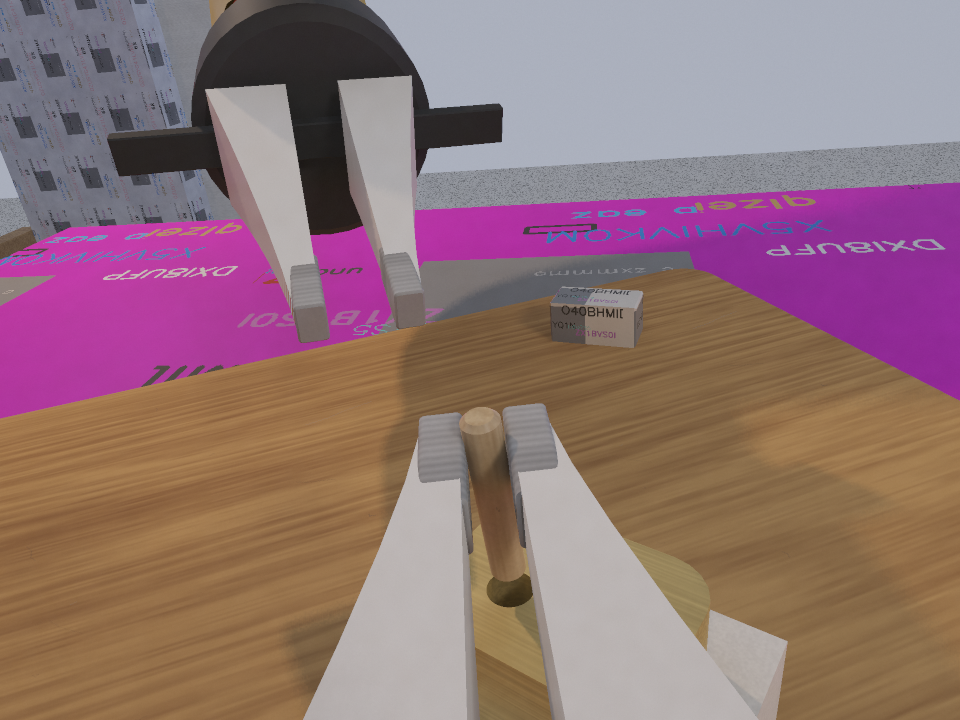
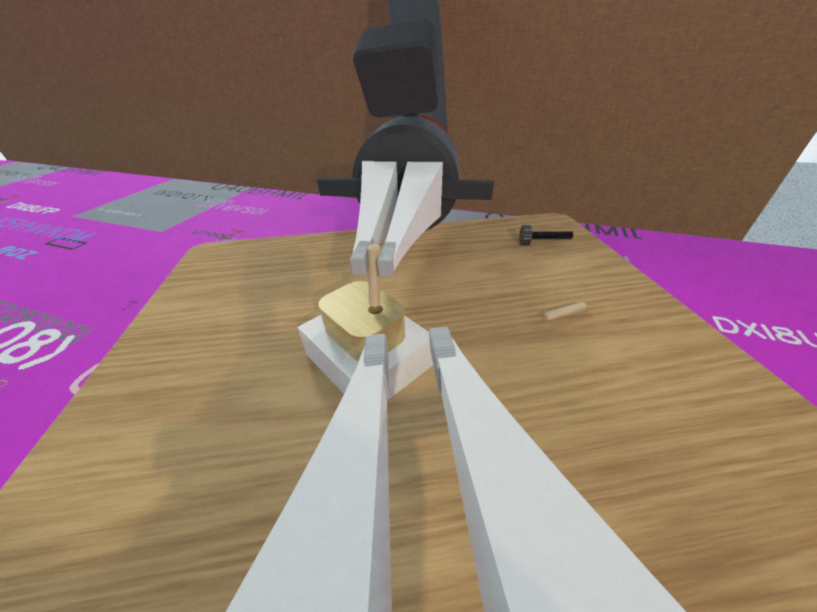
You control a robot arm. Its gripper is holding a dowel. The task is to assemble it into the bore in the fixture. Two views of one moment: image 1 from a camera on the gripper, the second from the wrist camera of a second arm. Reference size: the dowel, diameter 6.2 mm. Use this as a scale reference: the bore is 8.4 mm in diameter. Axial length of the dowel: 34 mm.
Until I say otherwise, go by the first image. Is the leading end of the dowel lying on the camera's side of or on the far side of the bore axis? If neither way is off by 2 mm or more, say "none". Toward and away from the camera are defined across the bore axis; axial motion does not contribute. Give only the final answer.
none

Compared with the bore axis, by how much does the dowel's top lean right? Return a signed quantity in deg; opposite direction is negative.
-3.5

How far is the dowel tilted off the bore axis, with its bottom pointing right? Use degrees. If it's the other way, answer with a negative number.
3.5

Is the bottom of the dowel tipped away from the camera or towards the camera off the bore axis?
away
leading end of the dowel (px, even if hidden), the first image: [508, 570]
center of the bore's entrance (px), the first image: [510, 588]
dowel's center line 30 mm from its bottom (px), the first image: [482, 436]
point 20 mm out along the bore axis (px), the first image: [501, 496]
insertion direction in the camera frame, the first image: [0.09, 0.89, 0.45]
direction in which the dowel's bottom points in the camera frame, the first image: [0.15, 0.83, 0.54]
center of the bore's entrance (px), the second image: [375, 309]
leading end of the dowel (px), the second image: [374, 304]
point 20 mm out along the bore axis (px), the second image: [371, 278]
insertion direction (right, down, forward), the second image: [0.02, 0.78, 0.63]
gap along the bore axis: 4 mm
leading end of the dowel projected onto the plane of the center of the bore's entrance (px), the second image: [375, 310]
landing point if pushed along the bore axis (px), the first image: [510, 585]
